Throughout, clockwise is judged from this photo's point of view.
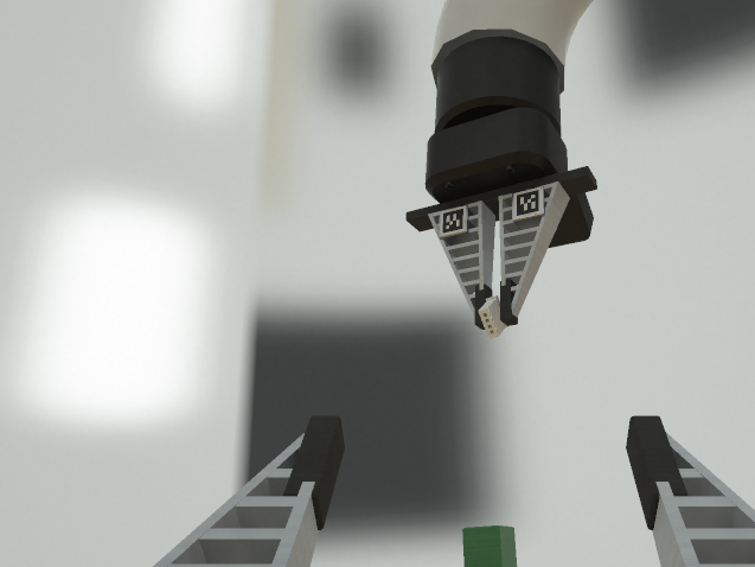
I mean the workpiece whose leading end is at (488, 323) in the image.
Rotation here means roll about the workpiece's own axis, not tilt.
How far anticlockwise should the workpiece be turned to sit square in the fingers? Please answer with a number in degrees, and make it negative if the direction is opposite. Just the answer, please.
-6

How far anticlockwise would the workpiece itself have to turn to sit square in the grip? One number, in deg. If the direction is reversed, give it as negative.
-6
